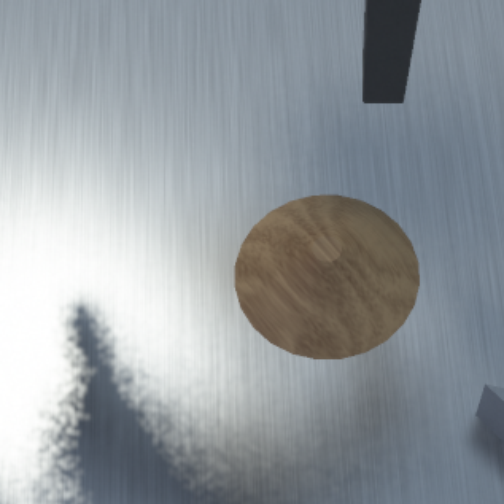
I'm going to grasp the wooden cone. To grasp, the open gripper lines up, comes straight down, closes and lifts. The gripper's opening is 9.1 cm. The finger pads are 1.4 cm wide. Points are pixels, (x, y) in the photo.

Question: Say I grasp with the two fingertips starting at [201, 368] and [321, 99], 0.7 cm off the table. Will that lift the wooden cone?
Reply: No.
